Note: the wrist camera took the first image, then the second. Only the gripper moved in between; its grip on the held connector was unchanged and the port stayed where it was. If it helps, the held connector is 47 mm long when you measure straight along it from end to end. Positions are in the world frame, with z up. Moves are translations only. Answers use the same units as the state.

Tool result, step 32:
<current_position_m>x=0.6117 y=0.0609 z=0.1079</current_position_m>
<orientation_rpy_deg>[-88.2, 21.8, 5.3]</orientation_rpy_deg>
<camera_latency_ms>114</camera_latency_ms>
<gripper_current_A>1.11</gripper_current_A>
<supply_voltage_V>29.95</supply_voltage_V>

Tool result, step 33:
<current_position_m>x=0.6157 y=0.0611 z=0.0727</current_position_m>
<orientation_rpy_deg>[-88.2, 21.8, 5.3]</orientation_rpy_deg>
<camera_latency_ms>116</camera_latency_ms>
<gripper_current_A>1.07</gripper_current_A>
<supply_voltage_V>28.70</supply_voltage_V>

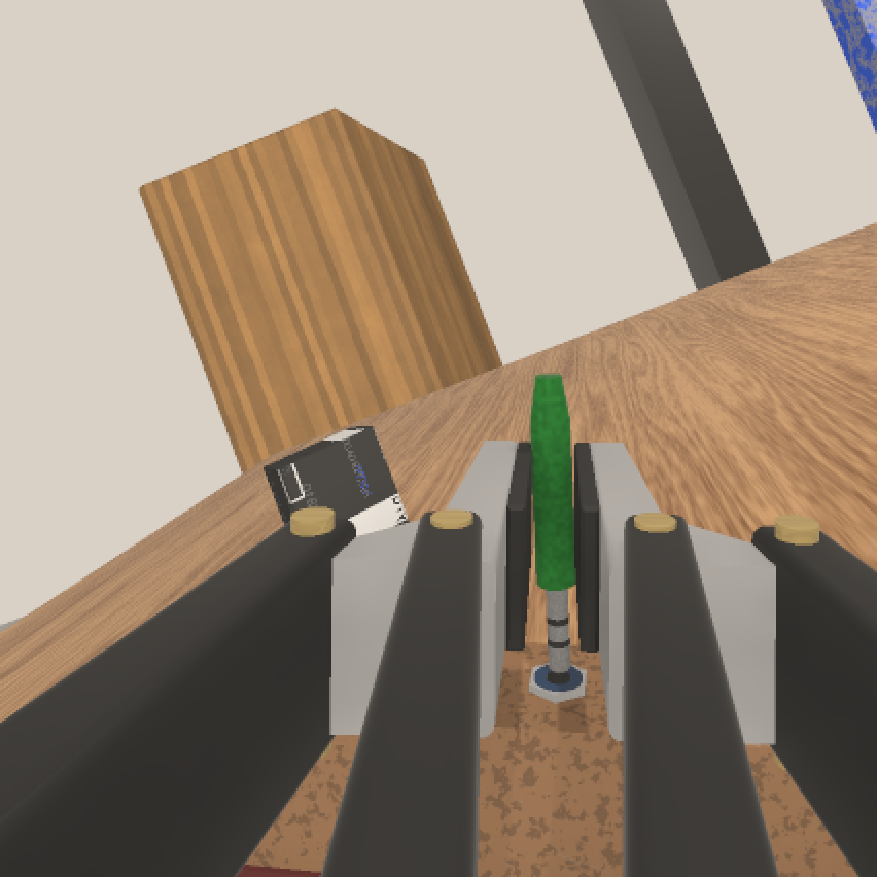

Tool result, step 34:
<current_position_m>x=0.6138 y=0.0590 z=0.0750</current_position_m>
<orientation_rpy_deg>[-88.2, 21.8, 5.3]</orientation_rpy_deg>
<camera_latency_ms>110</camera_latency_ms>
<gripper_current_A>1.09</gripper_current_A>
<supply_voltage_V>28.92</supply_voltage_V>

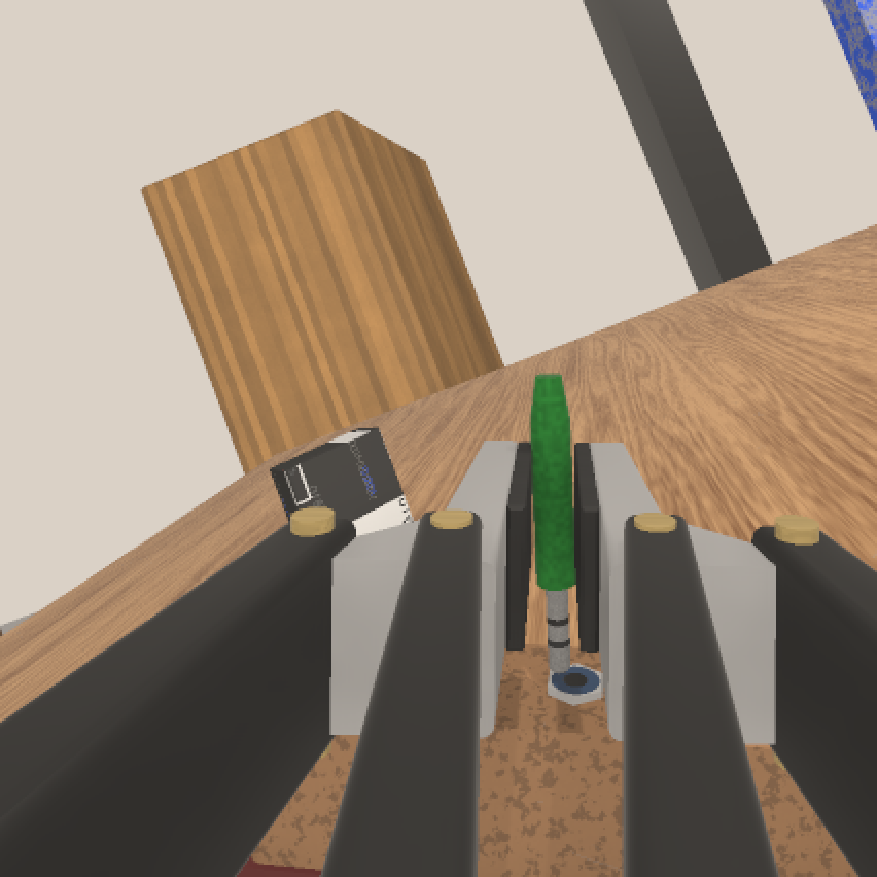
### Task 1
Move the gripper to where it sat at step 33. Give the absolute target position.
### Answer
x=0.6157 y=0.0611 z=0.0727
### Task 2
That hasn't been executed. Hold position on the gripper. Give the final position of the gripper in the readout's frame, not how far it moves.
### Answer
x=0.6138 y=0.0590 z=0.0750
